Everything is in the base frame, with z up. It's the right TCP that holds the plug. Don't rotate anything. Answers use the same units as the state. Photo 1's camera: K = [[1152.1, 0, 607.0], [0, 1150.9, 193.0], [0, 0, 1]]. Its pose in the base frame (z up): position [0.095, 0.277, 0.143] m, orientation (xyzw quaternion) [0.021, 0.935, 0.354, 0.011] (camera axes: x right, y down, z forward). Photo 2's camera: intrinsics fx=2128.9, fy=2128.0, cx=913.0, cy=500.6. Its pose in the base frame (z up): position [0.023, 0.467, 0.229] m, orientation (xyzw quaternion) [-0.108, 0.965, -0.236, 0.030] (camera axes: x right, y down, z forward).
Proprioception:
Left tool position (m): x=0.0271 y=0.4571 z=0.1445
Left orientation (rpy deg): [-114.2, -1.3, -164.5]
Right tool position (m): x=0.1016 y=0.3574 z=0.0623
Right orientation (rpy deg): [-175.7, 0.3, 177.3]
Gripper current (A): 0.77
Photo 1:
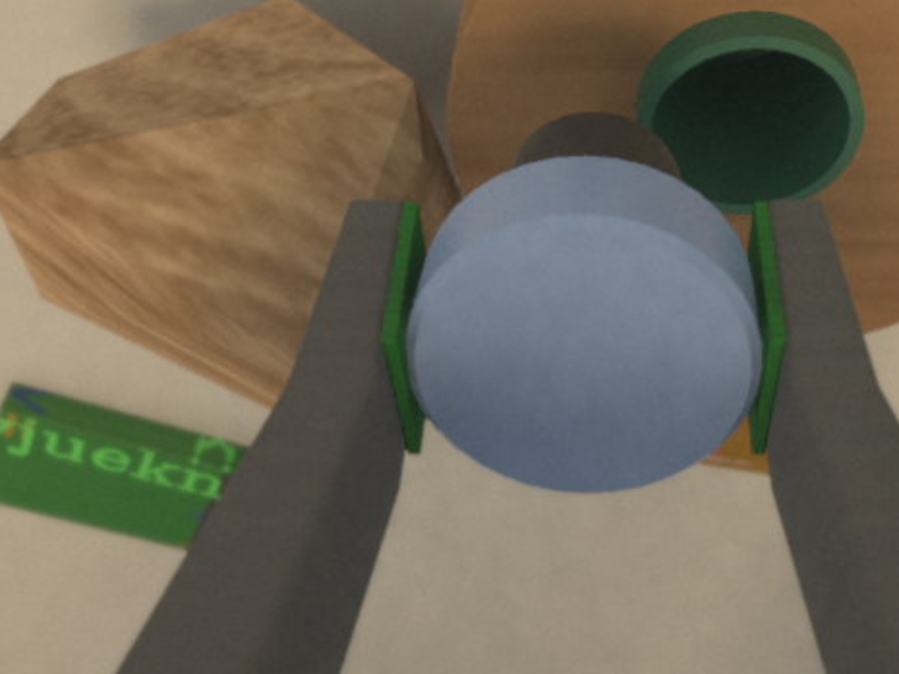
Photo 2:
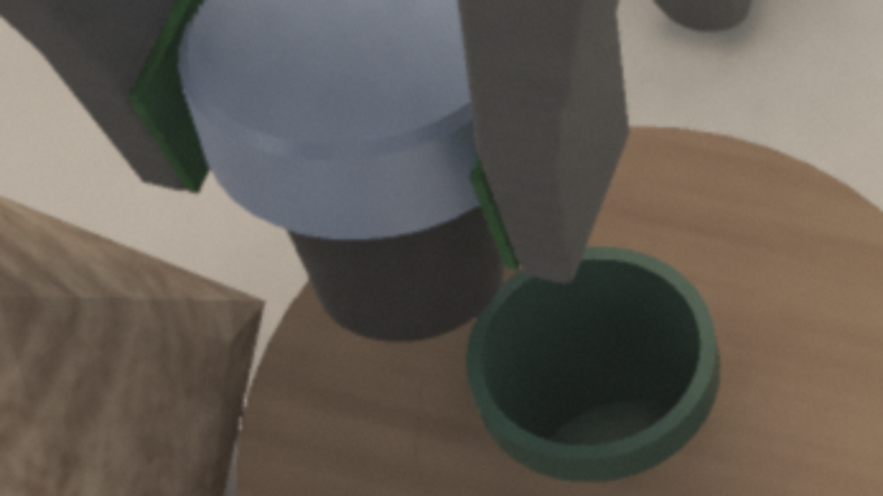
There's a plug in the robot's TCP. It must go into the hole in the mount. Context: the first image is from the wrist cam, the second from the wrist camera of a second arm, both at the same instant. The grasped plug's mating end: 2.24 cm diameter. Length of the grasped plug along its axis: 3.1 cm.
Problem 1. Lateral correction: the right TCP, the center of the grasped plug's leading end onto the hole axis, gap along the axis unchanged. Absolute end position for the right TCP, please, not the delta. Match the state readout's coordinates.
x=0.0837 y=0.3572 z=0.0623

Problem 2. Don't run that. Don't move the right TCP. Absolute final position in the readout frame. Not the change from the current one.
x=0.1016 y=0.3574 z=0.0623

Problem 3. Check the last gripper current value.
0.77 A
